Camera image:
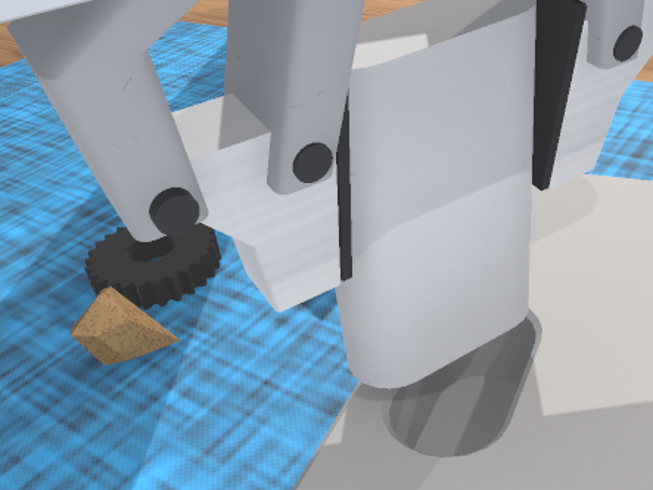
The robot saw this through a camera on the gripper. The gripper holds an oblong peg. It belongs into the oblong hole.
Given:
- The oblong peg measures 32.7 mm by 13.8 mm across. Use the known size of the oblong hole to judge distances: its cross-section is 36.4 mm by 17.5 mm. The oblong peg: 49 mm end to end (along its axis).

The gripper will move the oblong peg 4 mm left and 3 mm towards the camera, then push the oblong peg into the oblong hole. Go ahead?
No. That move goes the wrong way. Turn the oblong peg 33° counterclockwise, as seen from its back end. Move the oblong peg 4 mm right and 3 mm towards the camera. Then slide it straight in.
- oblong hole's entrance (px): (465, 366)
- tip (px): (439, 330)
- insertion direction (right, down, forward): [0.11, 0.81, 0.58]
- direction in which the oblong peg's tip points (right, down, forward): [0.12, 0.80, 0.59]
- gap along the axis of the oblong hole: 5 mm
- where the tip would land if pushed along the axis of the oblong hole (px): (441, 353)
